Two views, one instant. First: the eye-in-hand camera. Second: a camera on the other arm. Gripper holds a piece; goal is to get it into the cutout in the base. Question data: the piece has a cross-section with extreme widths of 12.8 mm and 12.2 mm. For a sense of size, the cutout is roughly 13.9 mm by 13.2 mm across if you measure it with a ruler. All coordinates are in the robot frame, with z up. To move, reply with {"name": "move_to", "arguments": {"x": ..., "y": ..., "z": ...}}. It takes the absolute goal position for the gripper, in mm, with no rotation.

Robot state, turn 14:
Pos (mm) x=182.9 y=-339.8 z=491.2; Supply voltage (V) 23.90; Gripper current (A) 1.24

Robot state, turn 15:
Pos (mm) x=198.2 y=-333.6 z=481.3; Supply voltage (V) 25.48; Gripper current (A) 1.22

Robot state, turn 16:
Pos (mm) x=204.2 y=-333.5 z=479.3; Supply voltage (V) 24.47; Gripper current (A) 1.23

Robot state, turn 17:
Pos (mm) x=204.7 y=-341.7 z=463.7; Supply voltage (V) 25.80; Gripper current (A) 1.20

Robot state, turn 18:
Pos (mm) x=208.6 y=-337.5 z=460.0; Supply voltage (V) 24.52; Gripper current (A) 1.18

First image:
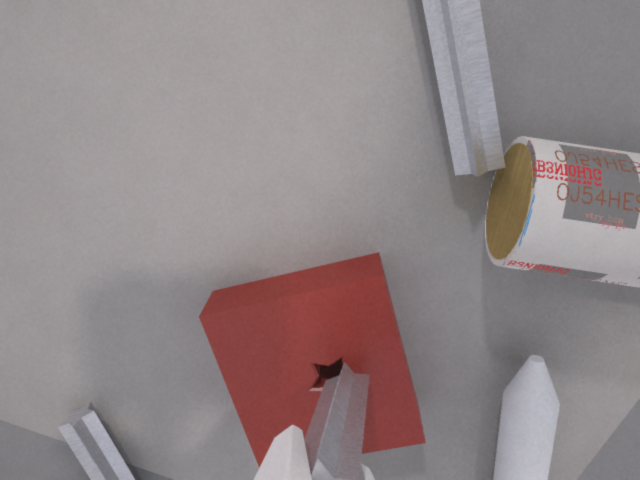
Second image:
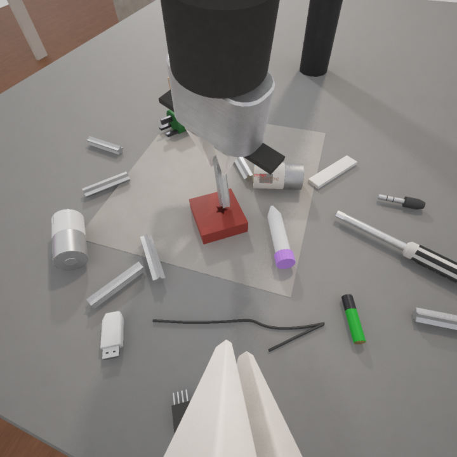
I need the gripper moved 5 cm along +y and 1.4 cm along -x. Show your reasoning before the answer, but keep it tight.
Now at x=208.6 y=-337.5 z=460.0
Move by x=-14.0 y=50.0 z=0.0
x: 208.6 - 14.0 = 194.6
y: -337.5 + 50.0 = -287.5
z: 460.0 + 0.0 = 460.0
Answer: {"name": "move_to", "arguments": {"x": 194.6, "y": -287.5, "z": 460.0}}

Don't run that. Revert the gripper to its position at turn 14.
{"name": "move_to", "arguments": {"x": 182.9, "y": -339.8, "z": 491.2}}
